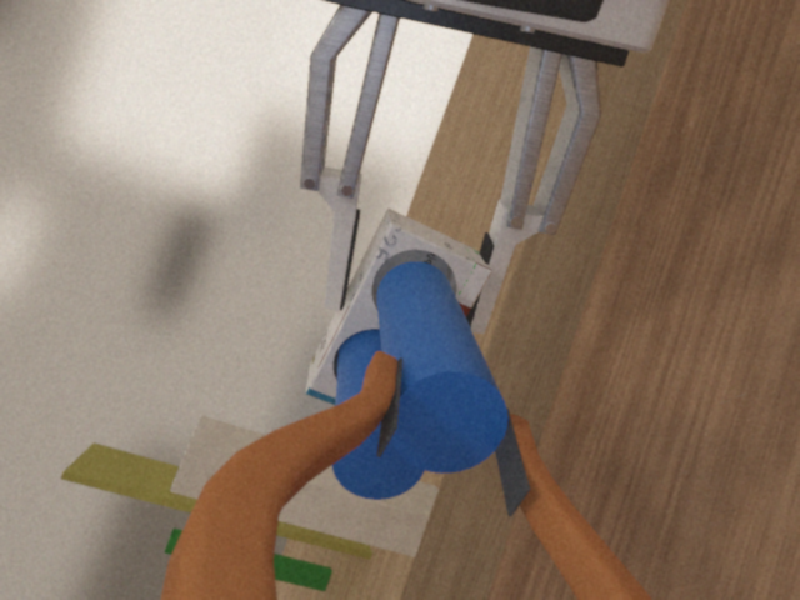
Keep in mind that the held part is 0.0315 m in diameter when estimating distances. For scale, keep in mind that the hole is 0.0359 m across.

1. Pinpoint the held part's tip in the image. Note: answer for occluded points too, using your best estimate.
x=414, y=297
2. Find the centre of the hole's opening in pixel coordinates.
x=414, y=290
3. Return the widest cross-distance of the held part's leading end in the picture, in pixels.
76 px
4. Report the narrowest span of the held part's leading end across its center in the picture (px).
70 px
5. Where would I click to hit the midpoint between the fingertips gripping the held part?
x=447, y=394
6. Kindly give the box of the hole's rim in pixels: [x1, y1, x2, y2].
[371, 249, 456, 329]
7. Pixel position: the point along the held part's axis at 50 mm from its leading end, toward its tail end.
x=429, y=351
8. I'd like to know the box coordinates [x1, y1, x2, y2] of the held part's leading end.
[376, 261, 451, 332]
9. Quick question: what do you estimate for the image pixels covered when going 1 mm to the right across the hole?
2.4
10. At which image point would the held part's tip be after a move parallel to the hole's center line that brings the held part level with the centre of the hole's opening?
x=413, y=295
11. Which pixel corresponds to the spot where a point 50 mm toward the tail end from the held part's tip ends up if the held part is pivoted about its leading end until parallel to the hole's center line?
x=428, y=352
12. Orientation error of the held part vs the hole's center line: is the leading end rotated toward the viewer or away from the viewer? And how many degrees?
0°
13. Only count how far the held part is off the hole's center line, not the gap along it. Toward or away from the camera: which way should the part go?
Toward the camera
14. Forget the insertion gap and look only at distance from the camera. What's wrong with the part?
Too far from the camera.
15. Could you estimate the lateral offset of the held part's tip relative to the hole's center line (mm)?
2.1 mm
